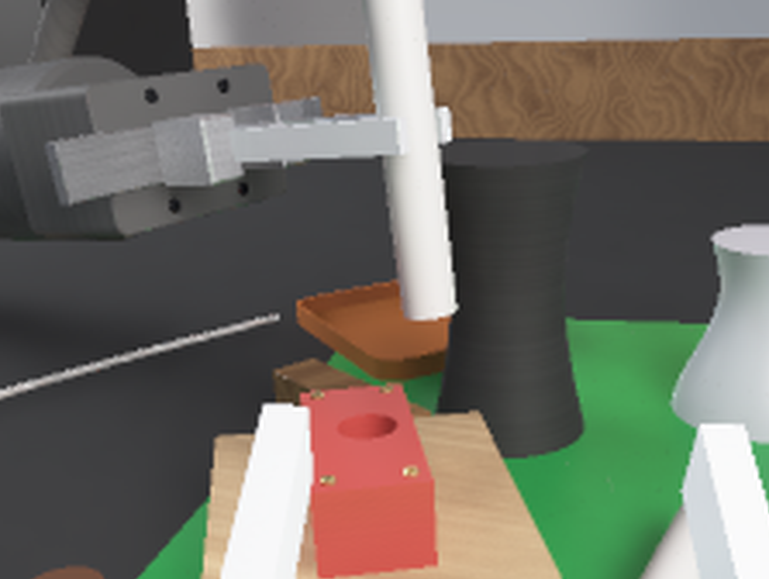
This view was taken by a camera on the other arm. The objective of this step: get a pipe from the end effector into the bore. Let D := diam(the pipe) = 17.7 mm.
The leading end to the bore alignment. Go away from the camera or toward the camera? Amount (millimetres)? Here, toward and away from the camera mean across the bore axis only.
Hard to tell from this view: probably between 43.0 mm toward and 32.0 mm toward. I'd look again from closer, or from another side.
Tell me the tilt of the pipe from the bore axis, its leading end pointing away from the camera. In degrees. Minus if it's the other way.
-4
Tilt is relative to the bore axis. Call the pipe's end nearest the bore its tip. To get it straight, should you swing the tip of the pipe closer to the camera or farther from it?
farther
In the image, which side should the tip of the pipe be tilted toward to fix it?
Left
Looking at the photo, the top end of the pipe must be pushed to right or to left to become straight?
right
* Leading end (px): [429, 312]
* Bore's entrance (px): [367, 426]
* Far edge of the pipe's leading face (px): [428, 306]
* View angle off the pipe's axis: 76 degrees
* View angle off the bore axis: 66 degrees
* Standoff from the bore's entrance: 23.1 mm
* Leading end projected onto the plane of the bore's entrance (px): [432, 378]
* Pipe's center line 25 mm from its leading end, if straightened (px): [426, 236]
